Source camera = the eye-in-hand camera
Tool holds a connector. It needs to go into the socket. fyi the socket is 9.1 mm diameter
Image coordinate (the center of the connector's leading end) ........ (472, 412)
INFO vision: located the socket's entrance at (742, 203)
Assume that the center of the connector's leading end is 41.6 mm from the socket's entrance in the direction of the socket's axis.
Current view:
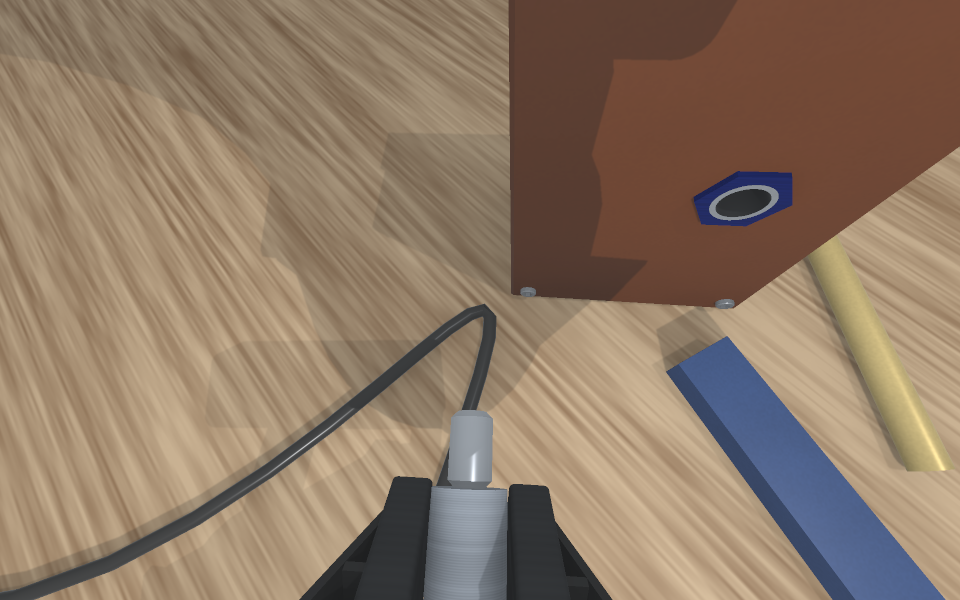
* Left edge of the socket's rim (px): (715, 205)
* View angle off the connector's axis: 83 degrees
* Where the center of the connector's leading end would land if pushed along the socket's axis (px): (490, 234)
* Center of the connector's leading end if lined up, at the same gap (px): (780, 429)
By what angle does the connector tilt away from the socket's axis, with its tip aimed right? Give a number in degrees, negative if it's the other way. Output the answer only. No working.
-4
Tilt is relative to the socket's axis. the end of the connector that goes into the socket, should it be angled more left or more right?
right
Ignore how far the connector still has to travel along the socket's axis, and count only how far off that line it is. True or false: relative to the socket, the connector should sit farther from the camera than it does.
False
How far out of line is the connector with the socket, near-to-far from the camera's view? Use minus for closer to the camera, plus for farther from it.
+5.3 mm
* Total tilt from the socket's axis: 4 degrees
